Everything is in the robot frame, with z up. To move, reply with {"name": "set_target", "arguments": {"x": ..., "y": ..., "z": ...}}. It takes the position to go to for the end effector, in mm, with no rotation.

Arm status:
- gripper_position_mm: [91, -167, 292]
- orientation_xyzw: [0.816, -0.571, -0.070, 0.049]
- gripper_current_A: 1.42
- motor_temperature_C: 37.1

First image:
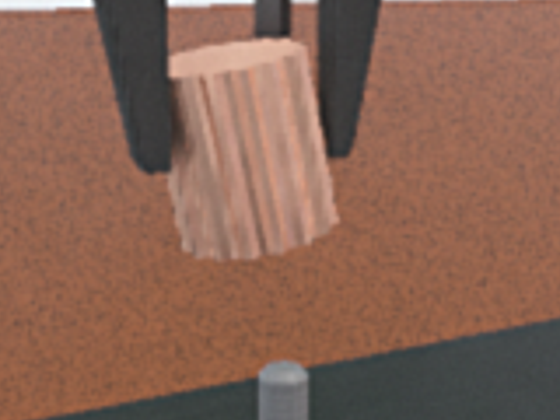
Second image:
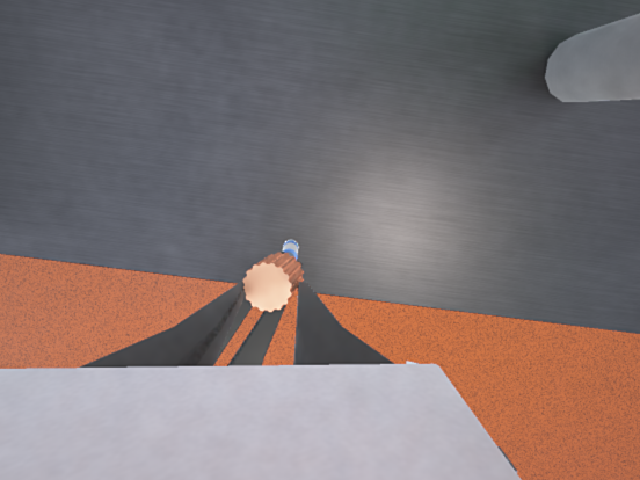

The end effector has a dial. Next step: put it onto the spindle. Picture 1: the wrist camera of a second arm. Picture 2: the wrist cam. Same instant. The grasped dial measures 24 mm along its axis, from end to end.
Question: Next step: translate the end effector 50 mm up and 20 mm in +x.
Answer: {"name": "set_target", "arguments": {"x": 111, "y": -167, "z": 342}}

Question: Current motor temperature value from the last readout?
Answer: 37.1 C
